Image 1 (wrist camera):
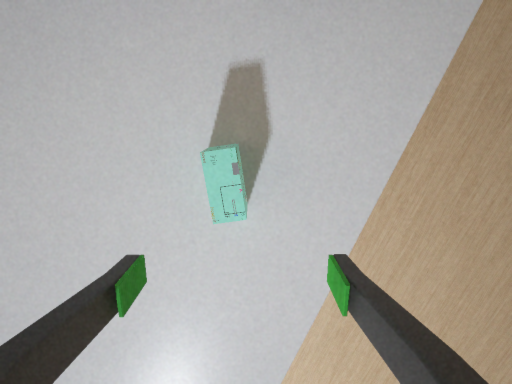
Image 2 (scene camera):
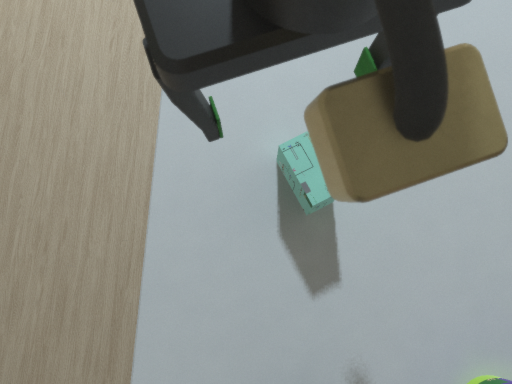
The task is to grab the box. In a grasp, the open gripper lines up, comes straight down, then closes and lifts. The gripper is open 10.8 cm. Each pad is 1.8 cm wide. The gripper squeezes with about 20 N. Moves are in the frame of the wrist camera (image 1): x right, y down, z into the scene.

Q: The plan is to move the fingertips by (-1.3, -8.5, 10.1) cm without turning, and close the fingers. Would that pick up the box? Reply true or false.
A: true

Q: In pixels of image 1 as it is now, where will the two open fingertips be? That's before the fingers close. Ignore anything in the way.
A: (173, 150) and (287, 150)

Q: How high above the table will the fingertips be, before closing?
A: 1.4 cm
